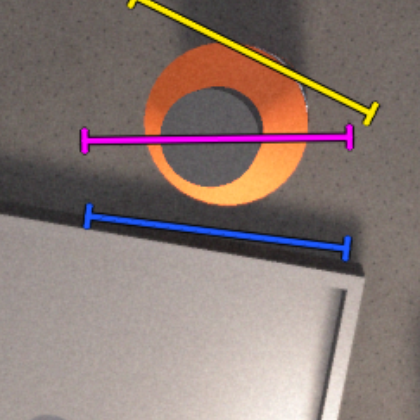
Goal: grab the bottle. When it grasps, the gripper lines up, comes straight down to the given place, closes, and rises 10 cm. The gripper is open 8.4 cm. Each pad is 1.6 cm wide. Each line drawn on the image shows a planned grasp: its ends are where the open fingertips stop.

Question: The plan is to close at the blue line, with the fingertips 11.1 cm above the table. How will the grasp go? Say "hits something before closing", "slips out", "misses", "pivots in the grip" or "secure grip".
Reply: misses
